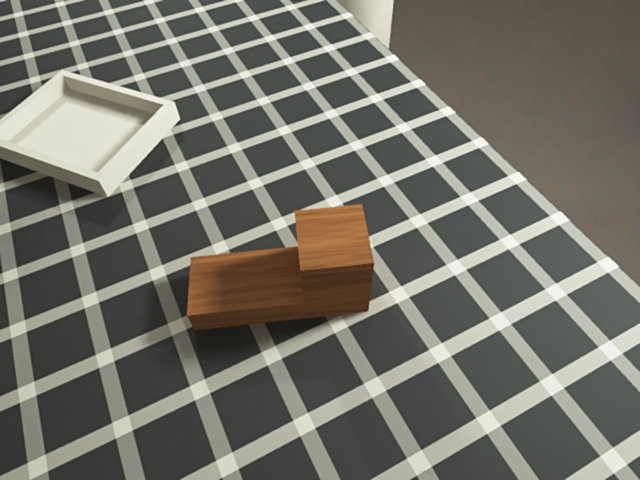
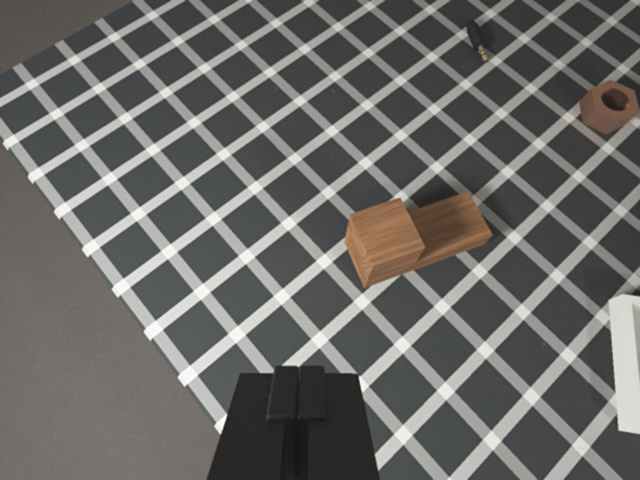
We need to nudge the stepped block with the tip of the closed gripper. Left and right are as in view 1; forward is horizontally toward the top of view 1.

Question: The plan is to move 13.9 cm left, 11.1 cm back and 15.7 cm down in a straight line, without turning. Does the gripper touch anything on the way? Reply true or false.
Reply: true
